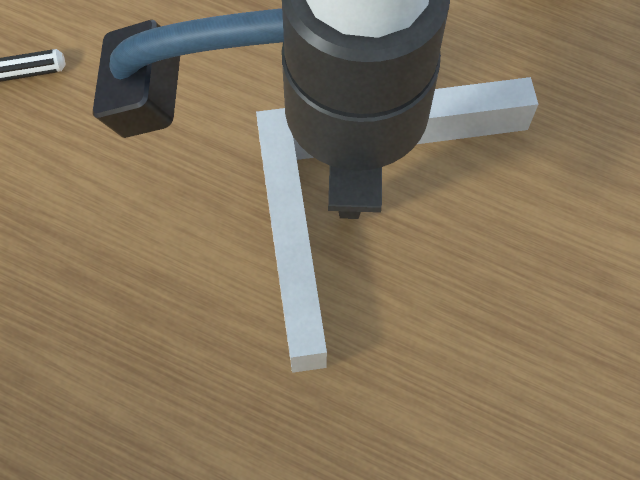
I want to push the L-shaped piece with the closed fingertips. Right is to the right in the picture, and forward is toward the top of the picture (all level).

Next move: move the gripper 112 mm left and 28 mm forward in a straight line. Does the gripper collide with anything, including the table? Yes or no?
Yes
